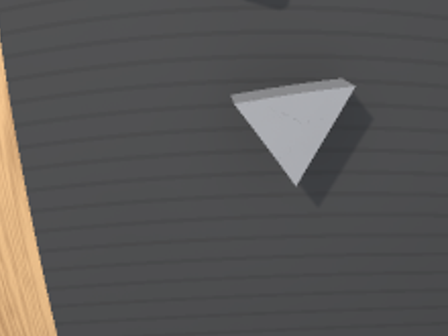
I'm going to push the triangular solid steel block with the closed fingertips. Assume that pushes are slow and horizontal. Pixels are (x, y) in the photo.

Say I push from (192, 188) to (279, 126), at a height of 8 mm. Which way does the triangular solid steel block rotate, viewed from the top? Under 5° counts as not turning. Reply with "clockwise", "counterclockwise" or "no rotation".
no rotation
